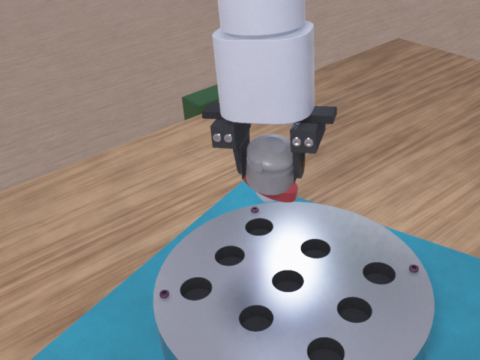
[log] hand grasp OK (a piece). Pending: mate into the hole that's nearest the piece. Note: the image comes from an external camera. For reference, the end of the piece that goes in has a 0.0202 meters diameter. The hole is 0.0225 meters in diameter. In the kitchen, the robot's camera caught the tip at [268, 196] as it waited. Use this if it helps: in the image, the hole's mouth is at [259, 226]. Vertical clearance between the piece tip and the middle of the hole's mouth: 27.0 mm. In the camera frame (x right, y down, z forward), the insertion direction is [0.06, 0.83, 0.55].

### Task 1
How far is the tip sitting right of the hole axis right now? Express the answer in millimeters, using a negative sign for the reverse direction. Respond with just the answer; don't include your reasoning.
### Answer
+7.9
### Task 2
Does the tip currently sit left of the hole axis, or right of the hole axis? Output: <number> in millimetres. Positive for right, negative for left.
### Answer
+7.9
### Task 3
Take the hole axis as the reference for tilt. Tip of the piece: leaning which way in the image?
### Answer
Left
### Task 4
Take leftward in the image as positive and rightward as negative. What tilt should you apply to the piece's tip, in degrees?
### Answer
-4°
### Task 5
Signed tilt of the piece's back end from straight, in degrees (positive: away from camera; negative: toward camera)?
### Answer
-13°
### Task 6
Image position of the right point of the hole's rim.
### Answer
[273, 226]
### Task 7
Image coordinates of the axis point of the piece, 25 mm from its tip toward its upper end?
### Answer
[270, 173]
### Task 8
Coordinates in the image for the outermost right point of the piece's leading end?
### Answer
[276, 196]
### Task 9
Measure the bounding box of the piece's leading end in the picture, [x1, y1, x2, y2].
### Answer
[260, 190, 276, 202]
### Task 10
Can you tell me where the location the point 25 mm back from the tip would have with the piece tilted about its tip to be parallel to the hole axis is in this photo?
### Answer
[267, 168]
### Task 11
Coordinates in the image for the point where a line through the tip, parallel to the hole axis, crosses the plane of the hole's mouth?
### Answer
[269, 224]
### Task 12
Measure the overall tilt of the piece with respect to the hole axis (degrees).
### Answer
14 degrees
